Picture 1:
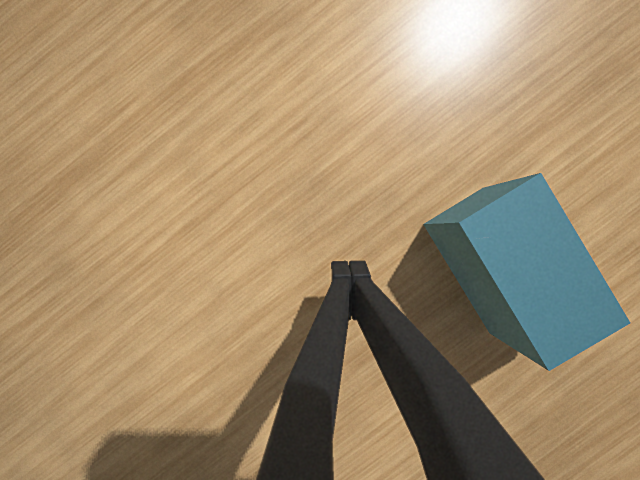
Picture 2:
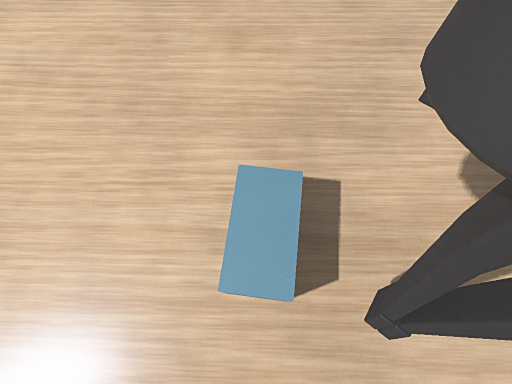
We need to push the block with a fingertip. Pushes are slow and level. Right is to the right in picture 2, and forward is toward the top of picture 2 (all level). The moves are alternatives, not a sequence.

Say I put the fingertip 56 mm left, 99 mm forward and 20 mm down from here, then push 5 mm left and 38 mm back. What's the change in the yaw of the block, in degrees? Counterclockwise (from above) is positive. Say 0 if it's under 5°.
0

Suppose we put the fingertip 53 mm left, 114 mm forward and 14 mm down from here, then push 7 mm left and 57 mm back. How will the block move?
It slides along with almost no turn.

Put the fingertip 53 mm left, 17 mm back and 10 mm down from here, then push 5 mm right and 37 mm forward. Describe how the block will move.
It slides, and turns counterclockwise by about 25° (seen from above).

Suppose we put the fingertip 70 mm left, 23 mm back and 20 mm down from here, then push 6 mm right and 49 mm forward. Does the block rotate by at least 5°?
No.

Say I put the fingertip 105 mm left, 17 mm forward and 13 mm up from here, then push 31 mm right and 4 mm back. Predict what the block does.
It slides, and turns counterclockwise by about 25° (seen from above).

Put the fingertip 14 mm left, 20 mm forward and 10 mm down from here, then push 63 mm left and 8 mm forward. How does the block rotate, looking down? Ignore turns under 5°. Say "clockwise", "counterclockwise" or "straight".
clockwise
